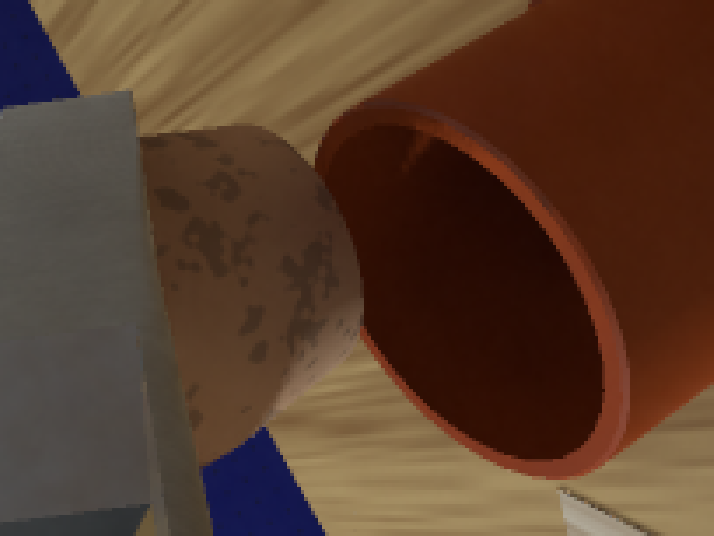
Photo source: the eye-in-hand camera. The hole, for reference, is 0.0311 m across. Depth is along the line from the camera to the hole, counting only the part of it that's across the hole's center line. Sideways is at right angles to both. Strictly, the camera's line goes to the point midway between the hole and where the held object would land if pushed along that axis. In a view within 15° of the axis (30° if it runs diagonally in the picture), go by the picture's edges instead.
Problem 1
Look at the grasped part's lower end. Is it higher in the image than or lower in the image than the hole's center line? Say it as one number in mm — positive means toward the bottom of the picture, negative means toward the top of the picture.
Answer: -11.4

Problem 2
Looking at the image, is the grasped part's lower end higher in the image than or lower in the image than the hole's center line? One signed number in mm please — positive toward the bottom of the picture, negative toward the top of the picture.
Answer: -11.4

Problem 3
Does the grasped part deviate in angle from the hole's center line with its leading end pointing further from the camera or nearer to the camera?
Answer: further

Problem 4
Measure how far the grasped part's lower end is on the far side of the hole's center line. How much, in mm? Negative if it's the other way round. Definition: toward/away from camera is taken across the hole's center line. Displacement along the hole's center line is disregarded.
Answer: 18.5

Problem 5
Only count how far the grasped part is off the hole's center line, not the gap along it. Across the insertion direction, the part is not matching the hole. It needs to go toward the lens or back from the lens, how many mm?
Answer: Toward the lens, 18.5 mm.

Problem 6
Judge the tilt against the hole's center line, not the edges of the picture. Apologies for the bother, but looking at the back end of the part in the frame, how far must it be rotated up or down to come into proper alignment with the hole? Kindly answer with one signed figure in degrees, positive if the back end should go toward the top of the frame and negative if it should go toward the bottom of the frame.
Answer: -6°

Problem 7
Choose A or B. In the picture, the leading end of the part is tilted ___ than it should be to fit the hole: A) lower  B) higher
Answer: A

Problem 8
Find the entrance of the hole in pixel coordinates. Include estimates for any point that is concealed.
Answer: (449, 295)

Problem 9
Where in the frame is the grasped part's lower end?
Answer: (276, 248)

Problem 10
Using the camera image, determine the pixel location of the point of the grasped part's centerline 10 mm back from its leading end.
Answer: (191, 283)

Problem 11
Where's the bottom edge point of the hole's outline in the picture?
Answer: (556, 459)

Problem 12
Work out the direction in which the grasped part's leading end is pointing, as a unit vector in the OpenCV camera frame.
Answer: [0.86, -0.31, 0.41]

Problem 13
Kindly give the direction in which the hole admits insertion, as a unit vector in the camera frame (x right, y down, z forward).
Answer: [0.83, -0.43, 0.36]

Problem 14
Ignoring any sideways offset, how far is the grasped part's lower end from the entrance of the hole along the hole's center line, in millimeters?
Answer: 1.8 mm

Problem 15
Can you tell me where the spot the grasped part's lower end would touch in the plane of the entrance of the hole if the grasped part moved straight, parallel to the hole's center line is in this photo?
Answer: (291, 239)
